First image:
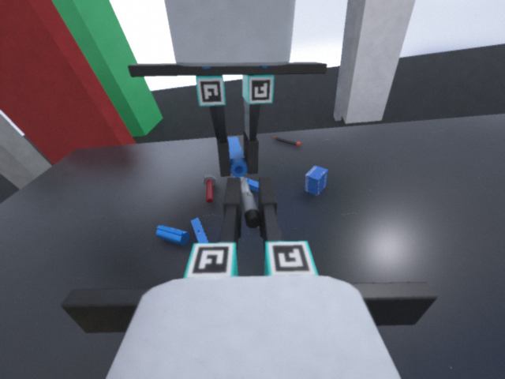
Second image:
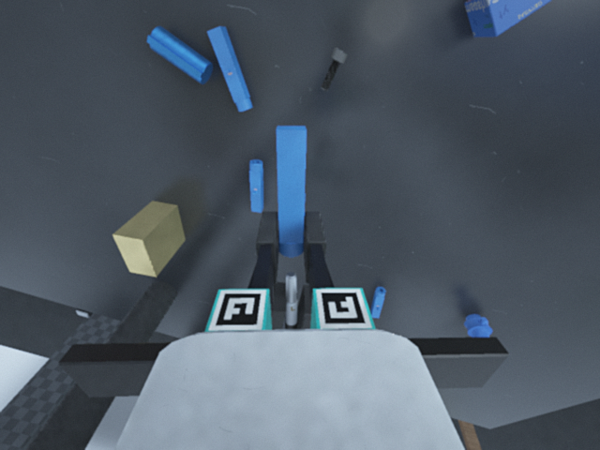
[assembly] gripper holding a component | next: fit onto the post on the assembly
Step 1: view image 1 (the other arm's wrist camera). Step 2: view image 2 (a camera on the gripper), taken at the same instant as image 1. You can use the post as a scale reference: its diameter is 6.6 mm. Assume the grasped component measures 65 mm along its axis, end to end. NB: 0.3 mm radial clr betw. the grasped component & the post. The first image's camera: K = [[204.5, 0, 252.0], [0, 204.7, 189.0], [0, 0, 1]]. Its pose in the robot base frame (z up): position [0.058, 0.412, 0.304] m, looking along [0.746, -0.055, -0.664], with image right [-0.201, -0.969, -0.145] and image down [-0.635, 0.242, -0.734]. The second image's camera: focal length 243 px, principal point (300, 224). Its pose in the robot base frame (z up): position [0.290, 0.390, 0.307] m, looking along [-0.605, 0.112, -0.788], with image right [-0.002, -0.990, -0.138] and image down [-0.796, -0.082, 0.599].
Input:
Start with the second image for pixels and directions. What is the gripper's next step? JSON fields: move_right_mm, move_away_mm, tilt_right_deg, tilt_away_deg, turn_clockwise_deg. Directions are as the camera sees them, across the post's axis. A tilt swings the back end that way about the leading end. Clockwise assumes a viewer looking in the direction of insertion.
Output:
{"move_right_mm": 0.0, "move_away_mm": -0.1, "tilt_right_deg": 0, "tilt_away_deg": 0, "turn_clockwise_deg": 0}
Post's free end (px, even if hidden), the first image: (242, 180)
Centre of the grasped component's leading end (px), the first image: (239, 169)
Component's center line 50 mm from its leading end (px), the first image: (233, 148)
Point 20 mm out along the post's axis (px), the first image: (238, 168)
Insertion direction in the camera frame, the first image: [0.18, 0.52, -0.83]
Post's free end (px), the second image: (291, 274)
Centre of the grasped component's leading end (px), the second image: (291, 249)
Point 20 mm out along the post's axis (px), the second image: (291, 246)
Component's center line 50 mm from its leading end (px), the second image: (291, 162)
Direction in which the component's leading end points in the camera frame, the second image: [-0.02, 0.87, 0.49]
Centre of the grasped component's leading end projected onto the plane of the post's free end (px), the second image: (291, 274)
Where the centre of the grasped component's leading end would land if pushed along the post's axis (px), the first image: (242, 180)
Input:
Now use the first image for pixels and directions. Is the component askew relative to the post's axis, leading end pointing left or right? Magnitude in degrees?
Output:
0 degrees
